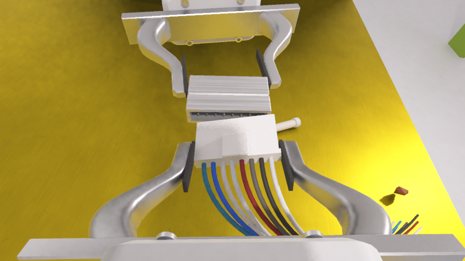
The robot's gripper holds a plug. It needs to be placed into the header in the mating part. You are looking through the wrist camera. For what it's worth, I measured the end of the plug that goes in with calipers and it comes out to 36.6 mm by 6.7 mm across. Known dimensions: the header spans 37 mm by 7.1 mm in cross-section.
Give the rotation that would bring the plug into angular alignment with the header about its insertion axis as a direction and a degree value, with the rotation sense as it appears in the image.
clockwise 12 deg
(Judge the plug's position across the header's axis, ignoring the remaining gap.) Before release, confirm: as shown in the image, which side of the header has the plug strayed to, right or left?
Right
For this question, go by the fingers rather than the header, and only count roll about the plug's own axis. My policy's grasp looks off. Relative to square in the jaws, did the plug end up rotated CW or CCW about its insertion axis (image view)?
CCW
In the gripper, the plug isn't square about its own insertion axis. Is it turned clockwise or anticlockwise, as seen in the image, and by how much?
anticlockwise, 8°
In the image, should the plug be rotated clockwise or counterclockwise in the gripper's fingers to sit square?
clockwise
